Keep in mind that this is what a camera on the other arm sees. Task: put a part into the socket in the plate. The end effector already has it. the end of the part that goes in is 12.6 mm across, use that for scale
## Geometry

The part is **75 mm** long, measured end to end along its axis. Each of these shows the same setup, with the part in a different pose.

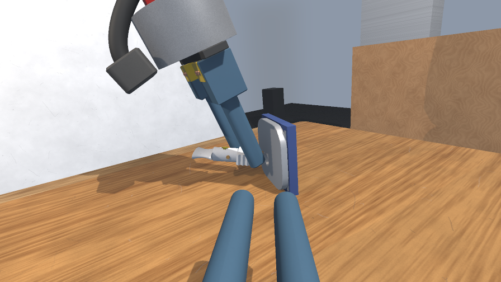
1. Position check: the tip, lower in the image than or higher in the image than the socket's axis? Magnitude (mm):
4.6 mm higher
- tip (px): (262, 156)
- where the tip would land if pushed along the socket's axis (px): (266, 156)
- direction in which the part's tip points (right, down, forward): [1.00, 0.05, -0.06]

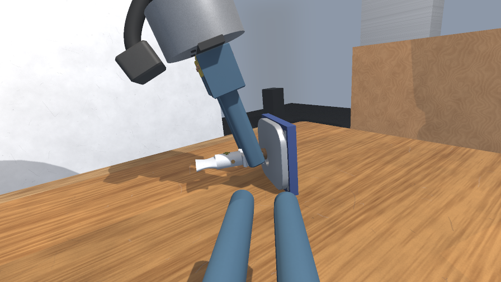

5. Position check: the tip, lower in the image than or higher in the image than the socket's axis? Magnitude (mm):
7.4 mm higher
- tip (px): (265, 153)
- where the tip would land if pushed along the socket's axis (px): (266, 153)
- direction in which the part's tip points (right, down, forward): [0.97, -0.15, 0.21]

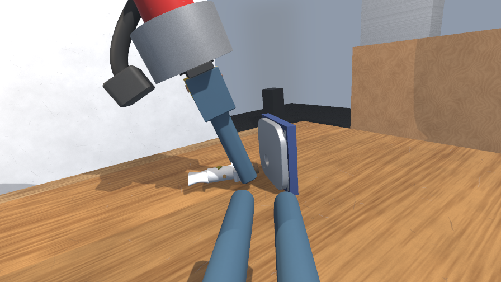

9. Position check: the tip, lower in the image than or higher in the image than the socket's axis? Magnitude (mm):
6.5 mm lower
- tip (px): (257, 167)
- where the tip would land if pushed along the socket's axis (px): (266, 166)
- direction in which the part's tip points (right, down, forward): [0.98, -0.14, 0.15]

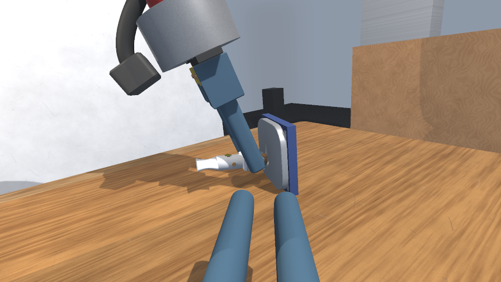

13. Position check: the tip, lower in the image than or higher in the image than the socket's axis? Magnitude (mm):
1.6 mm higher
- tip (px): (265, 158)
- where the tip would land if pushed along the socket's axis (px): (266, 158)
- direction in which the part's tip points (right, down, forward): [0.96, -0.06, 0.27]

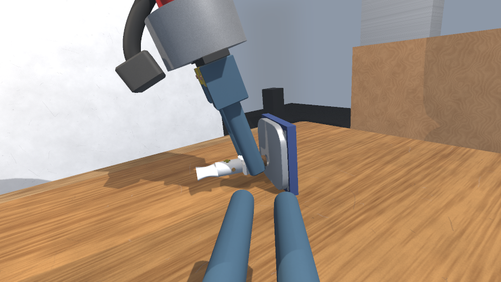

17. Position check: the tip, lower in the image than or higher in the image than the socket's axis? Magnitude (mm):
0.0 mm
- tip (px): (265, 160)
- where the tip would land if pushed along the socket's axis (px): (266, 160)
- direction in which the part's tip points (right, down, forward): [0.96, -0.16, 0.24]

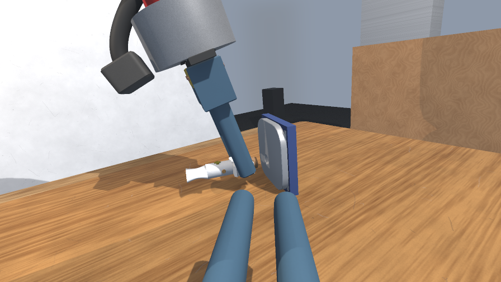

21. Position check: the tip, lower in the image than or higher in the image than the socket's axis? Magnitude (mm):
0.0 mm
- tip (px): (256, 162)
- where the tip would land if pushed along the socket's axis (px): (266, 160)
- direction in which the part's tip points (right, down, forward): [0.96, -0.16, 0.25]

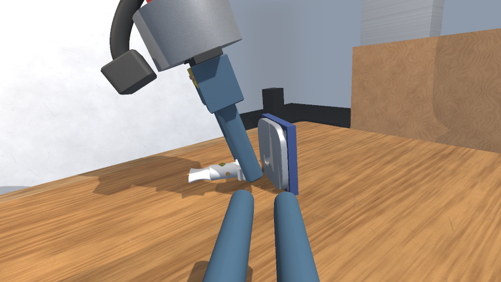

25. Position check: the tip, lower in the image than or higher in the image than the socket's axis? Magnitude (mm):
5.5 mm lower
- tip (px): (263, 166)
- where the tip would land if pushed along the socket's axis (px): (271, 164)
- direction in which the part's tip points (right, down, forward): [0.99, -0.11, 0.10]

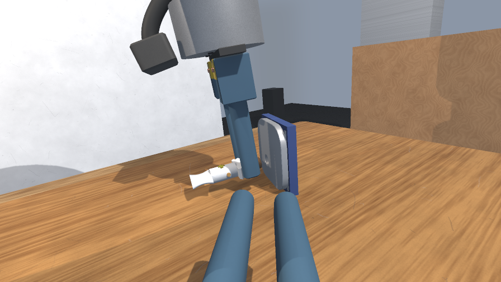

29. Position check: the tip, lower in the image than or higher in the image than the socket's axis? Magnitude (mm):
1.0 mm lower
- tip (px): (259, 162)
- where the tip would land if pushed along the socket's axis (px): (267, 161)
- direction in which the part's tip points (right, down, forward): [0.93, -0.23, 0.28]
